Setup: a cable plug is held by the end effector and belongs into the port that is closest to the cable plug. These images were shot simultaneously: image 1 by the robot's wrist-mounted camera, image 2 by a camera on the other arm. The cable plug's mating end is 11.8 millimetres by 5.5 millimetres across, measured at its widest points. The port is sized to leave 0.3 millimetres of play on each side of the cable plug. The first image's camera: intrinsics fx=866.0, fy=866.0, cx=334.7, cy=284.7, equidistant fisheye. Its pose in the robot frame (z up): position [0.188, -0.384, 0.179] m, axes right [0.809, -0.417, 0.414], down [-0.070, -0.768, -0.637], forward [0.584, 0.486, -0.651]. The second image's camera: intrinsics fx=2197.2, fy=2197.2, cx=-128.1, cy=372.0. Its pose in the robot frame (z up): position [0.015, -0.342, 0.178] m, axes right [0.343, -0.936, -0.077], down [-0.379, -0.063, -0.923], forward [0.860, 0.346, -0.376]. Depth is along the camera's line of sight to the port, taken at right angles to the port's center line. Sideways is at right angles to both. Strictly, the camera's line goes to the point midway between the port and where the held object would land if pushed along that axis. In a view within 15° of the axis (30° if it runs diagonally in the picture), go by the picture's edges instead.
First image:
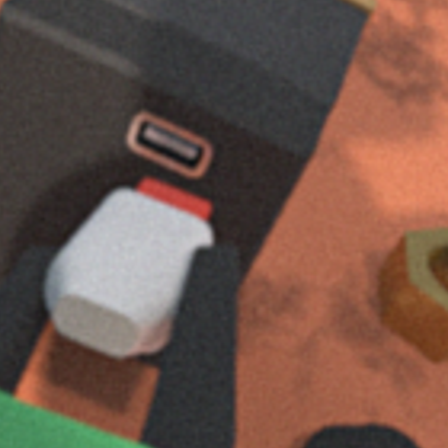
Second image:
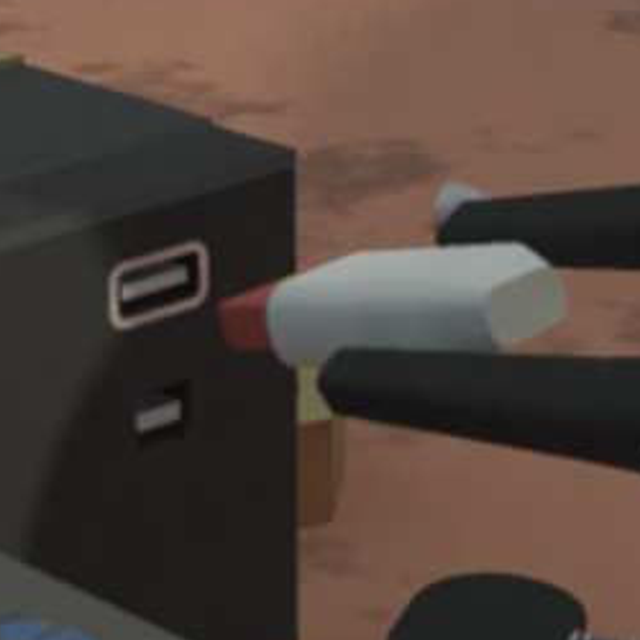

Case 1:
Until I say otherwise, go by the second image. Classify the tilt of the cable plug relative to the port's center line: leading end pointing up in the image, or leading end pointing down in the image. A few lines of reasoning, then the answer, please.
Leading end at (261, 312)
30 mm back along its center line: (445, 307)
If it were straight, that would be at (456, 388)
The difference has a component of 70.6 px up in the image
At about 9.84 px/mm, that's 70.6 / 9.84 = 7.2 mm
Its back end leans asin(7.2 / 30) = 14° that way, so its leading end points down in the image
Final answer: down
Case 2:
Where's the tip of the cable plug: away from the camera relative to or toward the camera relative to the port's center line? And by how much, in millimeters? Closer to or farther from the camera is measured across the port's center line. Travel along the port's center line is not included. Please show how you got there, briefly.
The second image: leading end at (261, 312), port at (158, 285)
The first image: leading end at (173, 204), port at (169, 145)
Let g be the gap along the axis, d the offset away from the second image's camera, and s the offset downward in the second image
s ≈ -1.5 mm
In the second image it looks 11.9 mm out along the axis: 0.67 g + 0.74 d = 11.9
In the first image it looks 5.6 mm across the axis (right is positive): 0.92 d - 0.39 s = 5.6
Solving: g = 11.7 mm, d = 5.5 mm
Final answer: away, 5.5 mm
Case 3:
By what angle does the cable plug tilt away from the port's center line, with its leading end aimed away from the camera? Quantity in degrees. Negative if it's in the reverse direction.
+10
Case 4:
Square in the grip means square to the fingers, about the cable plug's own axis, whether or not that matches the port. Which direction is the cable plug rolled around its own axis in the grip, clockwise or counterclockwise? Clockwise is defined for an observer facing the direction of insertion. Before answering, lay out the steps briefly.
Across its leading end, its midline runs from (255, 289) to (267, 334)
Square in the fingers, that would run from (248, 293) to (274, 330)
So it's rolled about 23° clockwise
Final answer: clockwise
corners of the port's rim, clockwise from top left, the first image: (141, 116), (207, 147), (196, 173), (132, 143)
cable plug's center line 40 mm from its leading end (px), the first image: (98, 320)
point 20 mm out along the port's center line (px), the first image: (127, 214)
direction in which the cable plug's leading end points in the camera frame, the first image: [0.06, -0.43, 0.90]
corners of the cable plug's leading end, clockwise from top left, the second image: (215, 304), (294, 273), (306, 319), (227, 351)
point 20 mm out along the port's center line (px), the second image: (274, 331)
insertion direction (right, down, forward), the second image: [-0.52, -0.28, 0.80]
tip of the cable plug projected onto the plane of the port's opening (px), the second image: (195, 286)
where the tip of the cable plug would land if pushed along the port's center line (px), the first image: (195, 165)
